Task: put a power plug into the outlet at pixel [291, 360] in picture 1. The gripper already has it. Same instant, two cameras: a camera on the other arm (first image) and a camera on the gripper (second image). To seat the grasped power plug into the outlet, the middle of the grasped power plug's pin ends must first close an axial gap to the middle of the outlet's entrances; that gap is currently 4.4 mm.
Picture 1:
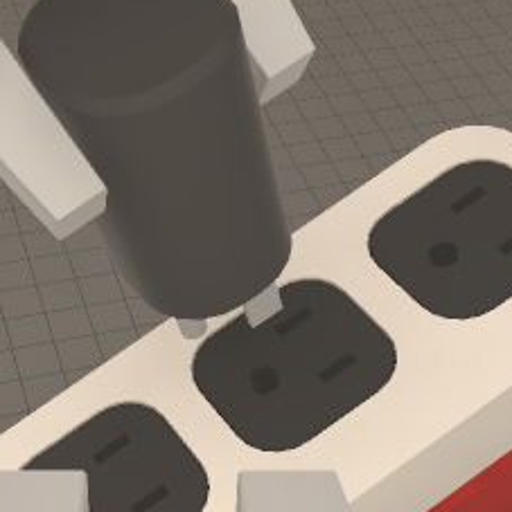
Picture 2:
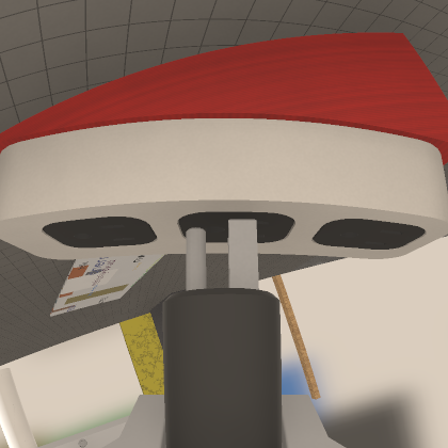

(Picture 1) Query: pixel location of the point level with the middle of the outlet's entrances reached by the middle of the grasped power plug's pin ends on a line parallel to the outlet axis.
(226, 325)
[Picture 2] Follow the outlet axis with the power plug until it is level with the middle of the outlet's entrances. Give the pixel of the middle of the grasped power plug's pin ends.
(220, 212)
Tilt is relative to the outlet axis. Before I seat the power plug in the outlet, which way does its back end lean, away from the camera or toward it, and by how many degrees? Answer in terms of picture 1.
Away from the camera, by 2.5 degrees.
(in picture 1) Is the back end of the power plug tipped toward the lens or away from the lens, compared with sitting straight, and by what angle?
Away from the lens, 2.5°
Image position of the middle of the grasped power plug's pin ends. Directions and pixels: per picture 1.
(221, 311)
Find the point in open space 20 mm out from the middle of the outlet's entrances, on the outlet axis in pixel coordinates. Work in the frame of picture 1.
(273, 294)
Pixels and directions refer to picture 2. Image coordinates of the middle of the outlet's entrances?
(235, 229)
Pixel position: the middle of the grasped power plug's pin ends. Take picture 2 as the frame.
(220, 229)
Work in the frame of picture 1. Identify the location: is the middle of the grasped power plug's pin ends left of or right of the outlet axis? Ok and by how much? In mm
9 mm left
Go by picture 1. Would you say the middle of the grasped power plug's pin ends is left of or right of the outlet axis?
left
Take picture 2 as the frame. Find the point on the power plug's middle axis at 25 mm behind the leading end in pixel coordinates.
(221, 330)
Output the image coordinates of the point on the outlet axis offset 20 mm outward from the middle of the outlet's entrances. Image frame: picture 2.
(236, 298)
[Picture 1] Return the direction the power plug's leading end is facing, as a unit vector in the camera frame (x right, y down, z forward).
[0.25, 0.53, 0.81]
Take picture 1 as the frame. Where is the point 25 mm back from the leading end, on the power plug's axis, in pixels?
(189, 217)
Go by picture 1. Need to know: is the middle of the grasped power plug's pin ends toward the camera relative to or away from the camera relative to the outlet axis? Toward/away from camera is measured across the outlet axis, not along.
away
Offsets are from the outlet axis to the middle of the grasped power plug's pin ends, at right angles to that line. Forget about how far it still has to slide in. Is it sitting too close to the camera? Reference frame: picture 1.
No
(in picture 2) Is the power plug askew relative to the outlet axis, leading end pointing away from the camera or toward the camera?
away
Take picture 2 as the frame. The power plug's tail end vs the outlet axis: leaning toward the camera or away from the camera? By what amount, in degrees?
2.3 degrees toward
